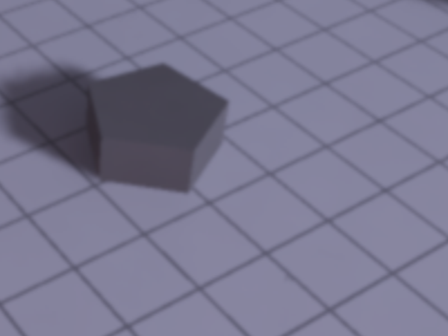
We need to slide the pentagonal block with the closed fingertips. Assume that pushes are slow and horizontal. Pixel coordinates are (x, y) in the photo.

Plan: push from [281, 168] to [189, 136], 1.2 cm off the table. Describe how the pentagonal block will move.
It slides along with almost no turn.

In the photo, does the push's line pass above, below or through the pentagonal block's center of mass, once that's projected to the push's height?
Through it

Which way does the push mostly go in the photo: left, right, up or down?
left
